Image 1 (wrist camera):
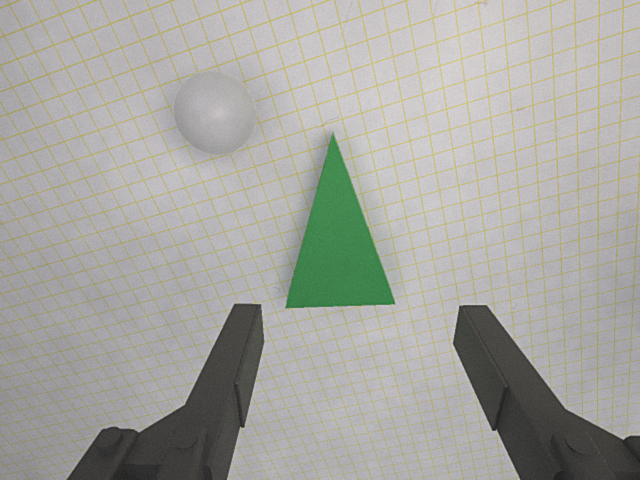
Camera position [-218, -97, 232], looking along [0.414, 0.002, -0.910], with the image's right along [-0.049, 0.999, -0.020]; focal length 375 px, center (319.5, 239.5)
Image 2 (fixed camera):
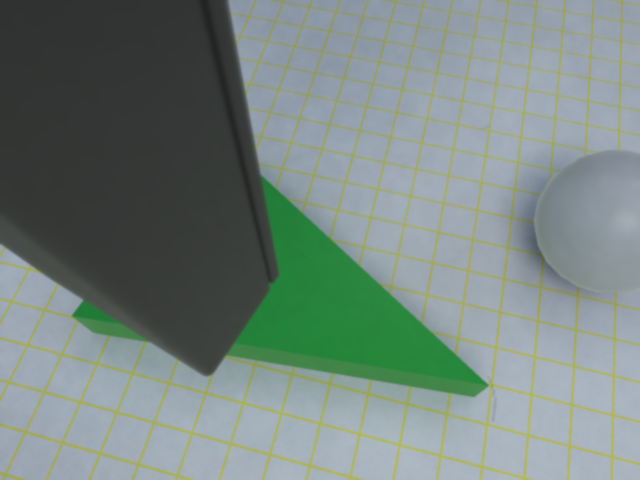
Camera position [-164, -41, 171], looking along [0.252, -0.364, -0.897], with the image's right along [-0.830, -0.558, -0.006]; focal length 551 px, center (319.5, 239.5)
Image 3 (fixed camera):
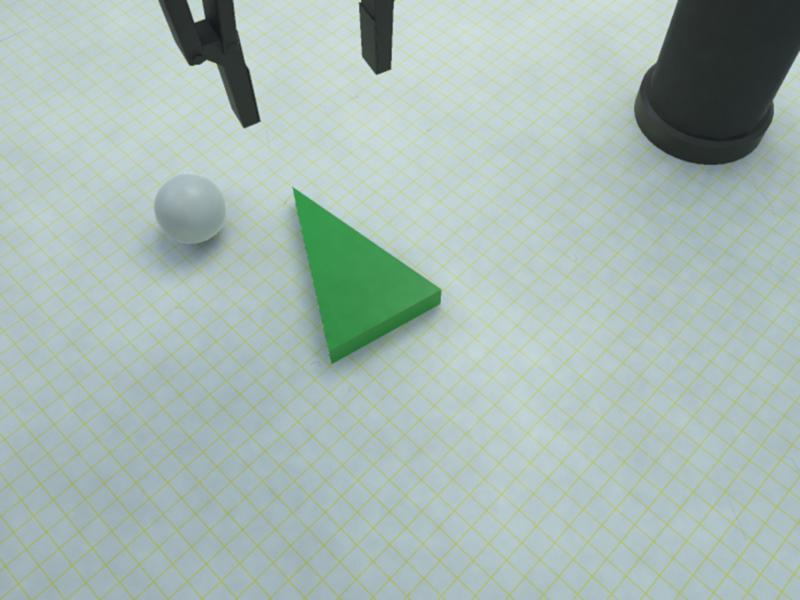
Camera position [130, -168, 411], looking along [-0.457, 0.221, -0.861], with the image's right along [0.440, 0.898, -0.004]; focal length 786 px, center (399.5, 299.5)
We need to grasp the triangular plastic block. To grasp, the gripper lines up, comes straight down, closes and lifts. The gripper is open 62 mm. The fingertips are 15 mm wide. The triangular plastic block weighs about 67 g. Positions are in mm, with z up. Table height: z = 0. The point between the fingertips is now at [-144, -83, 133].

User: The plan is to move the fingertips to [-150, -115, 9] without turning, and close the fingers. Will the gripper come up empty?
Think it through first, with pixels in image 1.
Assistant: Open fingertips: [242, 189] and [342, 188]
Their height above the table: 9 mm
Way in: a finger hits the triangular plastic block at [344, 180].
Answer: Yes
